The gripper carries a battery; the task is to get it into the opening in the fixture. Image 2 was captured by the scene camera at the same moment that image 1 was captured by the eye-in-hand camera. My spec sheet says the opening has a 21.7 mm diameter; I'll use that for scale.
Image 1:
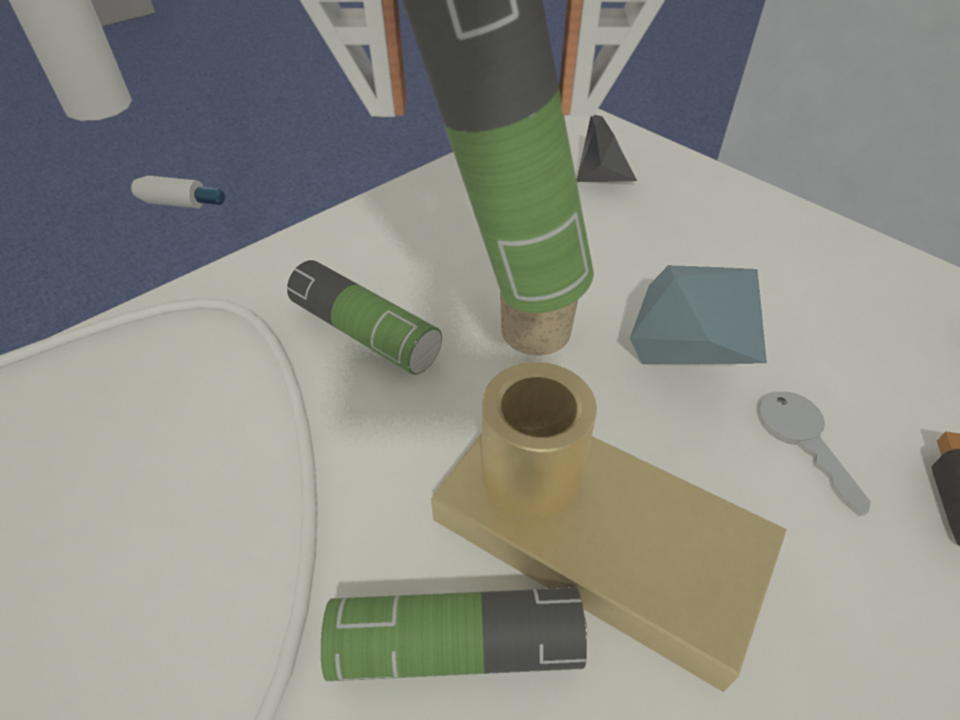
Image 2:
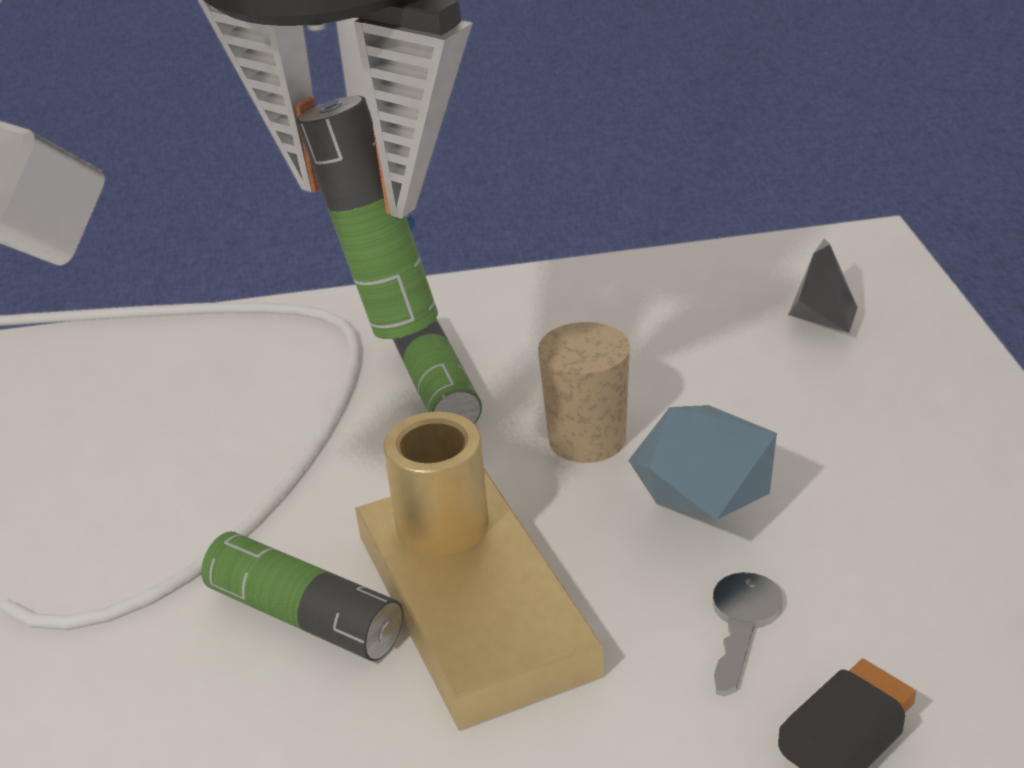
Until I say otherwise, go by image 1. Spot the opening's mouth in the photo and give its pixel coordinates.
[539, 403]
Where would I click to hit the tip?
[546, 281]
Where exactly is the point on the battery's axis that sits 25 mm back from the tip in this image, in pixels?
[521, 185]
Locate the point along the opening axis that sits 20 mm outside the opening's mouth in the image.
[544, 354]
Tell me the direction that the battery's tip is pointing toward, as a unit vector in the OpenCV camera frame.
[0.27, 0.66, 0.70]
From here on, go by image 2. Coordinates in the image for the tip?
[406, 323]
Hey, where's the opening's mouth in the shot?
[431, 440]
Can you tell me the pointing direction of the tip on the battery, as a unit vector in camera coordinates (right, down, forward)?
[0.28, 0.86, 0.43]
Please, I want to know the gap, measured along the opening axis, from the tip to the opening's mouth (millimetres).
47.4
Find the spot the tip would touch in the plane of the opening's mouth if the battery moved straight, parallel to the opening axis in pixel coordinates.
[421, 444]
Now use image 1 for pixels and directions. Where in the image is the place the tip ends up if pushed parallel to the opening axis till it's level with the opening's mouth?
[533, 412]
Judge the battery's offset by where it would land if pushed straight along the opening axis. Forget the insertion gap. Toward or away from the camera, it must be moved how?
Away from the camera
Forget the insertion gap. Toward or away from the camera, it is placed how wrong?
Too much toward the camera
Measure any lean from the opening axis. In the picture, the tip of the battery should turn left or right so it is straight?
left
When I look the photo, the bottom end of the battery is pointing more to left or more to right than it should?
right
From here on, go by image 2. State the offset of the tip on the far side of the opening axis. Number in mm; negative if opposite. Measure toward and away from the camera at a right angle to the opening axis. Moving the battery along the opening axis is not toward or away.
-1.3
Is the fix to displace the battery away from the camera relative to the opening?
Yes
